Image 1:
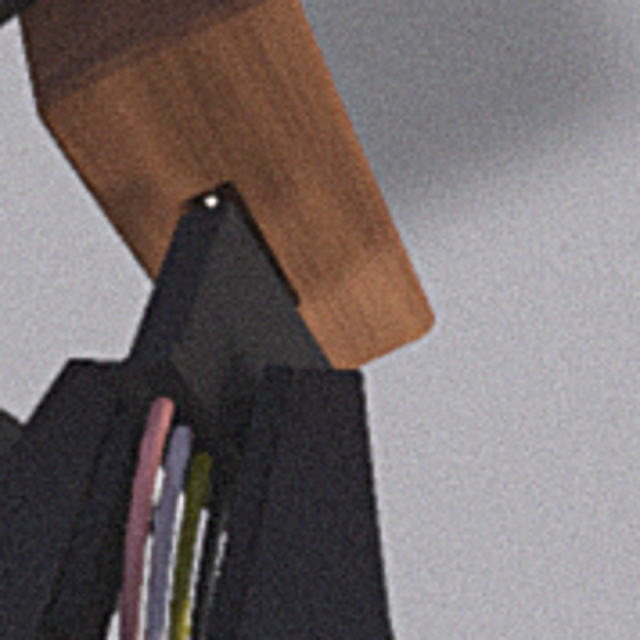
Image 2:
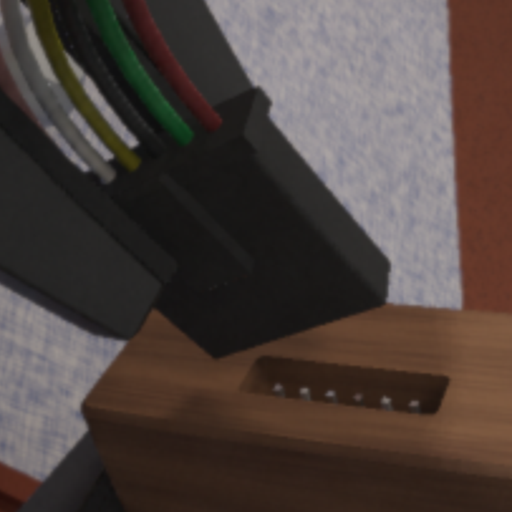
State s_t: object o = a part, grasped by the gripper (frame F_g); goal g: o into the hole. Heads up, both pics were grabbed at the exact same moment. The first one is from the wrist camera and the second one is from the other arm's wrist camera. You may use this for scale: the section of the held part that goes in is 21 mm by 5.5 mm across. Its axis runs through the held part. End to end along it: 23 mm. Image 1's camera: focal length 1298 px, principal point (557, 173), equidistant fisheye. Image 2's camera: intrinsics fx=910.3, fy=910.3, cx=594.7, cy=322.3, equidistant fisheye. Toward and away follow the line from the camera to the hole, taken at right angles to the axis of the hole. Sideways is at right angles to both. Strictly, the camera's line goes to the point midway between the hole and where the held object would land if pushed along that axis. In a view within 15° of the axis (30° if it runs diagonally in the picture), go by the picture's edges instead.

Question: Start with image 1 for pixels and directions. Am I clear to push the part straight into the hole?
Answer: Not yet. Tilt the part's tail end 21.7° right and 18.1° away from the camera, pivoting on its leading end. Twist it 7.8° clockwise, as seen from its tail end. Shift the part 0.0035 m away from the camera. Then slide it straight in.

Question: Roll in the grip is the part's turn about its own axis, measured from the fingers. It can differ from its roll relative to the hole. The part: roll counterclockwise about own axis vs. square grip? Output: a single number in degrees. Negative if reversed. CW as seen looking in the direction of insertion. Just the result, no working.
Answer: 23.5

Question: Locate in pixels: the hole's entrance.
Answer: (242, 258)

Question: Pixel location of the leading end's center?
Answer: (258, 294)

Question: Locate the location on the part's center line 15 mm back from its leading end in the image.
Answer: (230, 404)

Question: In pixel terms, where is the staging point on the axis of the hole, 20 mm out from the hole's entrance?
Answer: (303, 419)

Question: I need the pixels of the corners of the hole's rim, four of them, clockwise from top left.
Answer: (172, 205), (231, 177), (303, 304), (251, 328)

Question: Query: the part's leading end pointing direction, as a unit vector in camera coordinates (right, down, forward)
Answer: [-0.02, -0.53, 0.85]

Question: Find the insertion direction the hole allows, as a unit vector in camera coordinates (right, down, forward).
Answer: [-0.42, -0.67, 0.61]

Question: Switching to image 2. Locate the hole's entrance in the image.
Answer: (341, 384)

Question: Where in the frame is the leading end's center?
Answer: (299, 313)

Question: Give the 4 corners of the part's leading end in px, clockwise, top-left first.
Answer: (223, 319), (393, 260), (388, 306), (214, 362)

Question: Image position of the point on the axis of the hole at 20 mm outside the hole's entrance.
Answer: (310, 209)

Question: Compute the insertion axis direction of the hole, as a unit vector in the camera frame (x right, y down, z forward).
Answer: [-0.02, 0.80, 0.60]

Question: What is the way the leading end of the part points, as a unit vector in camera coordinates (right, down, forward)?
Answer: [0.35, 0.54, 0.76]

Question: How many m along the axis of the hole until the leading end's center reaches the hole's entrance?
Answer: 0.0079 m

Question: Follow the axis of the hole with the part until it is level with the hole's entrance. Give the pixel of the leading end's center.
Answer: (313, 375)

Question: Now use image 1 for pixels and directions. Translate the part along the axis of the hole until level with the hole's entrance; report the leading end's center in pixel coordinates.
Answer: (236, 234)

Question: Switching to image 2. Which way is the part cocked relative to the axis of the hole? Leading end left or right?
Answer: right

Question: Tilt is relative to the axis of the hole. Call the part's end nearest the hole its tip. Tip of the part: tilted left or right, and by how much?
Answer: Right by 26.7°

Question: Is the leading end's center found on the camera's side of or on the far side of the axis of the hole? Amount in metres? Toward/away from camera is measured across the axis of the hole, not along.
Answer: 0.0023 m to the far side
